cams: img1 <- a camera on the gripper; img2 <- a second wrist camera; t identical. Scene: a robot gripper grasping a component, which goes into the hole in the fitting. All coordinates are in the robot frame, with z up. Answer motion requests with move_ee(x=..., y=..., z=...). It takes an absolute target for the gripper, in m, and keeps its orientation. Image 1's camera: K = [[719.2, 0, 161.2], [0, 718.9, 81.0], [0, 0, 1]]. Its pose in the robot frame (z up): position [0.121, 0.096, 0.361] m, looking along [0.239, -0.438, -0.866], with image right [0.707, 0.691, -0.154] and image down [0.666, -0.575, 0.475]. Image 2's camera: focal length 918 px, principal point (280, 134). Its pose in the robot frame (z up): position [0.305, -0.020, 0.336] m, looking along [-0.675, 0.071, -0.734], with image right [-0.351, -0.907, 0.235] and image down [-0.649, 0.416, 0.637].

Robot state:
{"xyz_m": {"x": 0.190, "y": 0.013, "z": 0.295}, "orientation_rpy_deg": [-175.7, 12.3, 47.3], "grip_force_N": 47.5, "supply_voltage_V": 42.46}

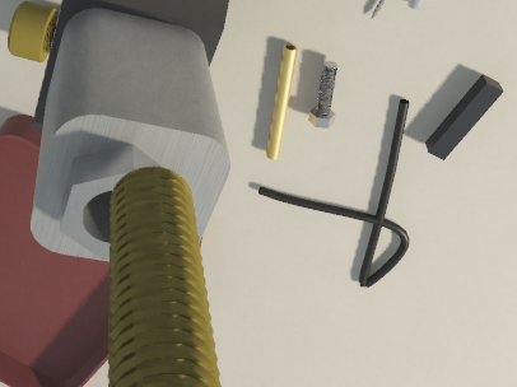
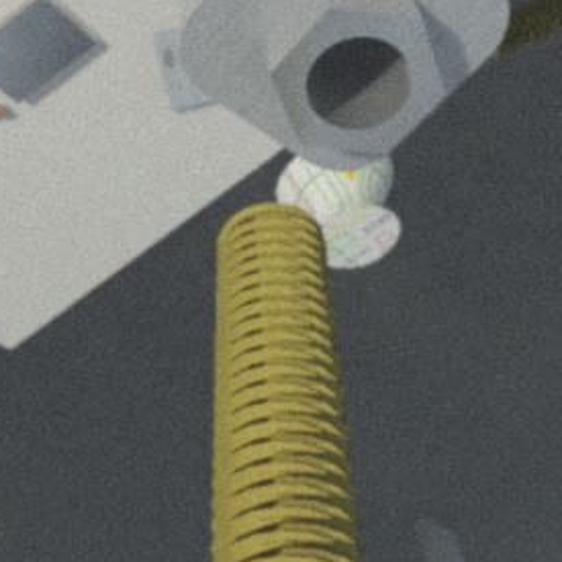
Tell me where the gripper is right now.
{"x": 0.190, "y": 0.013, "z": 0.295}
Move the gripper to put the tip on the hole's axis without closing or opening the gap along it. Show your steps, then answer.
Now at {"x": 0.190, "y": 0.013, "z": 0.295}
Move by {"x": 0.012, "y": -0.024, "z": 0.000}
x: 0.190 + 0.012 = 0.202
y: 0.013 - 0.024 = -0.011
z: 0.295 + 0.000 = 0.295
Final answer: move_ee(x=0.202, y=-0.011, z=0.295)
